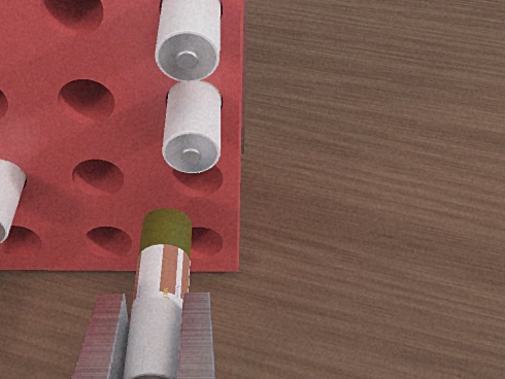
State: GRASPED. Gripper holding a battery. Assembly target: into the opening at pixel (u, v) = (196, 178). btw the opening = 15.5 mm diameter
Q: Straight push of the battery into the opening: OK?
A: Not yet. Move the battery 7.7 mm right and 8.3 mm towards the camera. Then slide it straight in.
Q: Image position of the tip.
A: (167, 223)
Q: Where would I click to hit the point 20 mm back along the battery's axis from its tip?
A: (162, 281)
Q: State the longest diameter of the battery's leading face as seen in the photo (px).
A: 49
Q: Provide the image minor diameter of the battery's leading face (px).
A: 33
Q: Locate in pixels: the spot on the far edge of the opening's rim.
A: (195, 196)
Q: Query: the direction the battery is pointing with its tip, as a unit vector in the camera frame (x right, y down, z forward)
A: [0.02, -0.61, 0.79]
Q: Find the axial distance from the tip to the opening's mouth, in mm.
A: 10.6
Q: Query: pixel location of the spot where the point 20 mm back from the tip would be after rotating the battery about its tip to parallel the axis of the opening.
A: (162, 281)
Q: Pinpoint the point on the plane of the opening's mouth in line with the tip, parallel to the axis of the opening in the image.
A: (169, 196)
